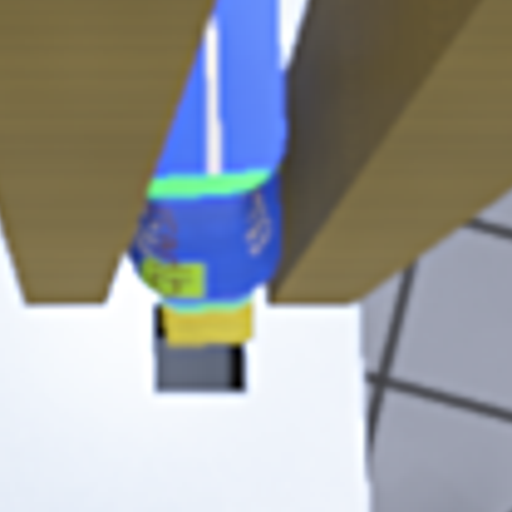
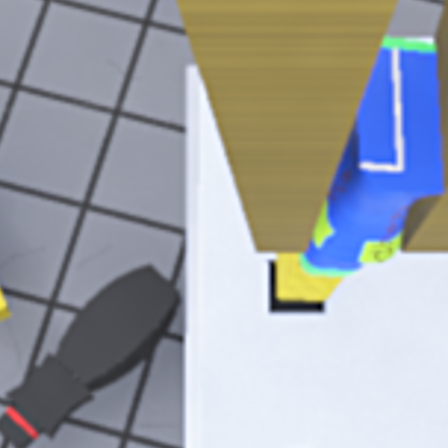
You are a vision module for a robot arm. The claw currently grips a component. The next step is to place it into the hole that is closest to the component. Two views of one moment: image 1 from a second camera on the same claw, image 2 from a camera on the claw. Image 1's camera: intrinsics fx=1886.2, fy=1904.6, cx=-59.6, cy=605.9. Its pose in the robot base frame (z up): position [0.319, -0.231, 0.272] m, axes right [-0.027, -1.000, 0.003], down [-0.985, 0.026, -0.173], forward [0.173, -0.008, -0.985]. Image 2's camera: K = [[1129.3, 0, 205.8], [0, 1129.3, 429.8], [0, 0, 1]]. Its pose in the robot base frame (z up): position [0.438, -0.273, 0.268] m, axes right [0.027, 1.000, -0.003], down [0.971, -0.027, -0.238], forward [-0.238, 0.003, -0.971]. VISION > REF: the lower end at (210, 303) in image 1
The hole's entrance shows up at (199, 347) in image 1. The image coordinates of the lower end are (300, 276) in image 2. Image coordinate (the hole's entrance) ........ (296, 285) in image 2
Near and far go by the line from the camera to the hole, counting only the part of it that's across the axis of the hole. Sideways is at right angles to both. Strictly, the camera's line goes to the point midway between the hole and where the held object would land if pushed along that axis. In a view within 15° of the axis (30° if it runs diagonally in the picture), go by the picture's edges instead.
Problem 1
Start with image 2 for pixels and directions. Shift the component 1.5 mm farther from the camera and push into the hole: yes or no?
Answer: No. Swing the component's tail end 9 degrees left, pivoting on its lower end. Then make that move, and guide it straight in.
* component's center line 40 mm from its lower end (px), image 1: (197, 118)
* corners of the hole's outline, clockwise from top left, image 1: (151, 302), (244, 302), (246, 392), (153, 392)
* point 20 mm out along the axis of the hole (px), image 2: (307, 235)
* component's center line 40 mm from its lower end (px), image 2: (382, 153)
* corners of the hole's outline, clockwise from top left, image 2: (268, 259), (323, 259), (325, 312), (269, 312)
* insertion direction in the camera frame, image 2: [0.00, 0.24, 0.97]
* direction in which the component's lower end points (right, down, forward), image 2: [-0.16, 0.23, 0.96]
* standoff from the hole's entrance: 8.0 mm
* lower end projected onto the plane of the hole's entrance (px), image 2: (296, 295)
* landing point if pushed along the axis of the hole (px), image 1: (198, 331)
